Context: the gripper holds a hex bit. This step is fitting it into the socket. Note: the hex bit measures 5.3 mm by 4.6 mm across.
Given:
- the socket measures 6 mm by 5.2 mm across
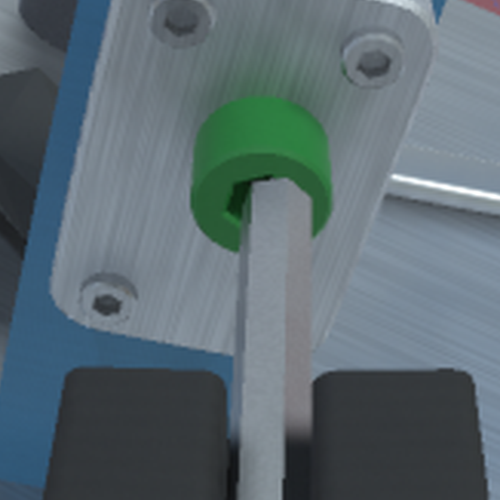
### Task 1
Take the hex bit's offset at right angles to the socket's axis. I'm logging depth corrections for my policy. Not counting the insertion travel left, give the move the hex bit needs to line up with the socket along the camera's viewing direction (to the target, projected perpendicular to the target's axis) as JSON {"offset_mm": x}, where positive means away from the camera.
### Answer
{"offset_mm": 4.1}
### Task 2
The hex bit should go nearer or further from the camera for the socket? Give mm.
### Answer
Further, 4.1 mm.
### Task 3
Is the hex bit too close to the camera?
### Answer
Yes.
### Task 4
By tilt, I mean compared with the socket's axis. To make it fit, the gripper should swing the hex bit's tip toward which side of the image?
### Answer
Left
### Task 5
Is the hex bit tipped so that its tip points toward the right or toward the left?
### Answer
Its tip points toward the right.
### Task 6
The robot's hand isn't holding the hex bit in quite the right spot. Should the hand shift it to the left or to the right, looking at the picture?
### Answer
It should shift it to the left.
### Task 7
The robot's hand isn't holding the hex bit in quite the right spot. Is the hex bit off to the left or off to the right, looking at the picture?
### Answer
It's off to the right.
